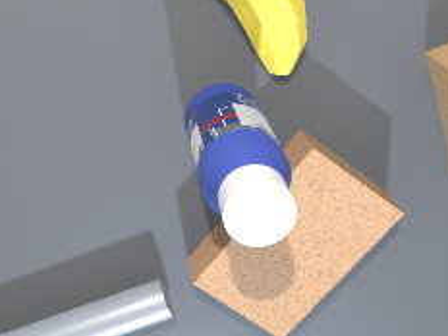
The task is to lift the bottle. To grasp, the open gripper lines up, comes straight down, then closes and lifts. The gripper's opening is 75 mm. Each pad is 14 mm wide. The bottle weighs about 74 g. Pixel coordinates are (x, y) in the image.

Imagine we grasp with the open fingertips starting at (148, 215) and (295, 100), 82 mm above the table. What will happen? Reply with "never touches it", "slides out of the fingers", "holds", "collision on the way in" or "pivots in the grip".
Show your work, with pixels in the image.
Way in: clear.
The fingers overlap it by 23 mm from their tips.
They meet a corner or a slope.
That's too steep for friction to hold.
Answer: slides out of the fingers
